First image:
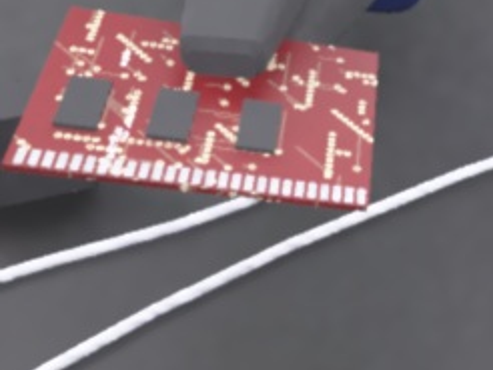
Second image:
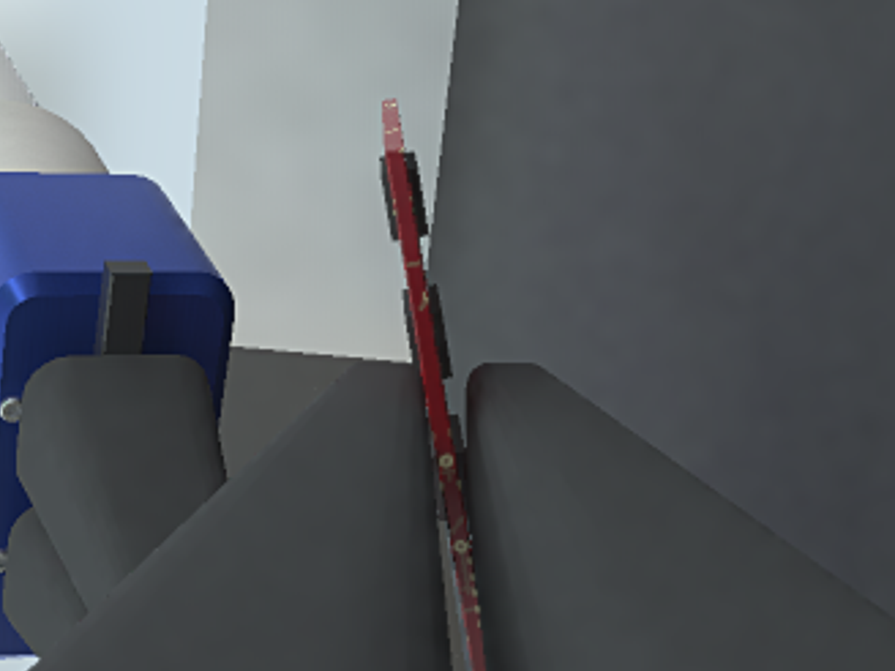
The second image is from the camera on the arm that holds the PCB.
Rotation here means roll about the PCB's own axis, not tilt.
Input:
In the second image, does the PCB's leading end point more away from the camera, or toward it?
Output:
away

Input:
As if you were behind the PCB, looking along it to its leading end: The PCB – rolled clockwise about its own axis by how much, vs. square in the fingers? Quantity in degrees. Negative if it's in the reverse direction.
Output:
-9.6

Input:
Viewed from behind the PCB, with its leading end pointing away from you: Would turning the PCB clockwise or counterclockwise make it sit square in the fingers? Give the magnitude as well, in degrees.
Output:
9.6° clockwise
